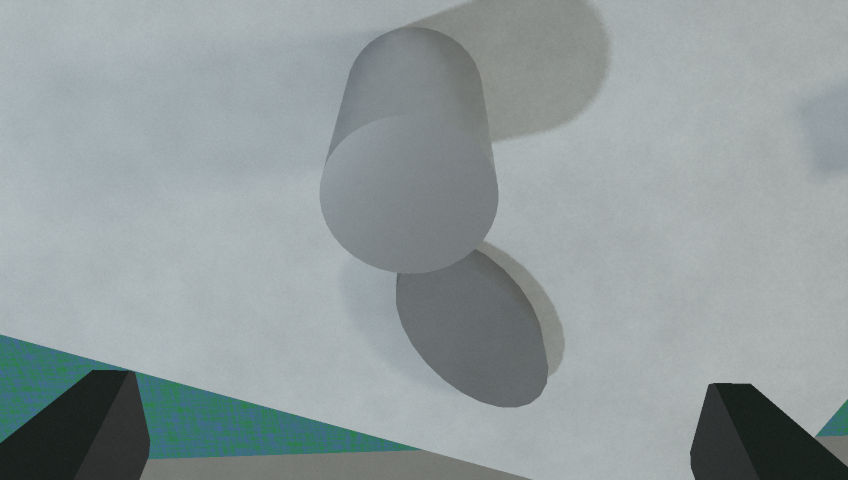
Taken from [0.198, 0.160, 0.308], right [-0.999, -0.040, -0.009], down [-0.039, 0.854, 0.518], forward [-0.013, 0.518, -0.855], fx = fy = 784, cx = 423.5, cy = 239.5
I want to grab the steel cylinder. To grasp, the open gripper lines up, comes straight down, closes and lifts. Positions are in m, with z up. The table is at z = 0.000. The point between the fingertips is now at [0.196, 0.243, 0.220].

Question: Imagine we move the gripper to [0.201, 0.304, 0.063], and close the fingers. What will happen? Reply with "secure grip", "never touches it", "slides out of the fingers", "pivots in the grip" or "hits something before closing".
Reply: slides out of the fingers
